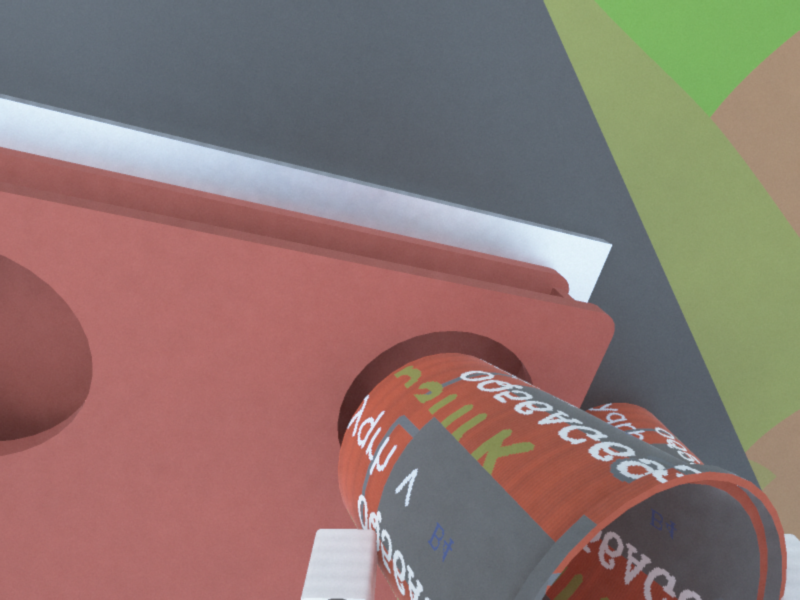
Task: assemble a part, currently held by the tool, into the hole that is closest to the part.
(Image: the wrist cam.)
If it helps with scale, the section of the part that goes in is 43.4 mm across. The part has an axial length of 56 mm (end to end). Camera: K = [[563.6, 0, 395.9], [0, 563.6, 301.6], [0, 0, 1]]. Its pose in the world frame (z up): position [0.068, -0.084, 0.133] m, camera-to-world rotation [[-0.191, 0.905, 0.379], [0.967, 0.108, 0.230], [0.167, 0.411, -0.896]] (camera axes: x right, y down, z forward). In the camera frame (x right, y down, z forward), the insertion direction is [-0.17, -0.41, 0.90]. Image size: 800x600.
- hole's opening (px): x=438, y=421
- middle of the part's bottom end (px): x=436, y=452
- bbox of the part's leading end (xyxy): [338, 353, 520, 546]
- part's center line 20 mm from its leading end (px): x=488, y=501
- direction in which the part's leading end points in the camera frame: [-0.41, -0.21, 0.89]
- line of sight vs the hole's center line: 39 degrees
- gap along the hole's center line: 9.1 mm
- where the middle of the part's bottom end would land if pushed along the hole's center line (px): x=426, y=425
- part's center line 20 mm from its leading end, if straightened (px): x=462, y=524

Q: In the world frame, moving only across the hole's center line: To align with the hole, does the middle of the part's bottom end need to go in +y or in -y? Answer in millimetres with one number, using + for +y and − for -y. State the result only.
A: 2.5

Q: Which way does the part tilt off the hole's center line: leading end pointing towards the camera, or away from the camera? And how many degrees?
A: 6 degrees away

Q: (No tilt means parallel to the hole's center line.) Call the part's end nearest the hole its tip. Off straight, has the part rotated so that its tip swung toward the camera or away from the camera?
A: Away from the camera

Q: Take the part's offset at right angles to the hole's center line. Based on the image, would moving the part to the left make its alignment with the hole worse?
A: Yes

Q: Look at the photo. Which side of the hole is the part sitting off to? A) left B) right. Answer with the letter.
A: A

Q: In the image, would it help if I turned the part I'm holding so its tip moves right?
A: Yes

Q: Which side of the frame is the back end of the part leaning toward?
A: Right

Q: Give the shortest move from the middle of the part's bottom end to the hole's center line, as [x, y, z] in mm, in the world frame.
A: [-1.5, 2.5, 0.0]

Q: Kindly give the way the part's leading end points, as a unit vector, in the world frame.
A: [0.23, -0.21, -0.95]

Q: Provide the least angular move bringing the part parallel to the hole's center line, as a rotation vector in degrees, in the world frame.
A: [12, 13, 0]

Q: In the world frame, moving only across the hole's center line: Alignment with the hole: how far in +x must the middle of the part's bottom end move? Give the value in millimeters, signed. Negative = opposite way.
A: -1.5
